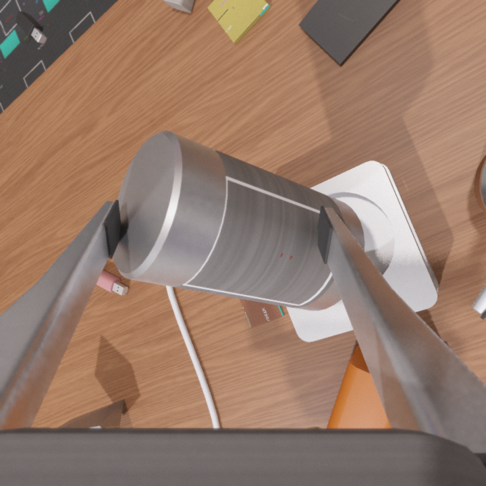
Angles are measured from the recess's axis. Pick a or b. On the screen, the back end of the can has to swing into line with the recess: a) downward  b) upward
a

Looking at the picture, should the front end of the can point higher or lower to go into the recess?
higher

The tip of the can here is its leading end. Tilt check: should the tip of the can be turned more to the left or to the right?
left

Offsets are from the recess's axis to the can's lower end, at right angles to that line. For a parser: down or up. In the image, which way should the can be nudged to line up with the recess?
up

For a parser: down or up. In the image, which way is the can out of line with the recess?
down
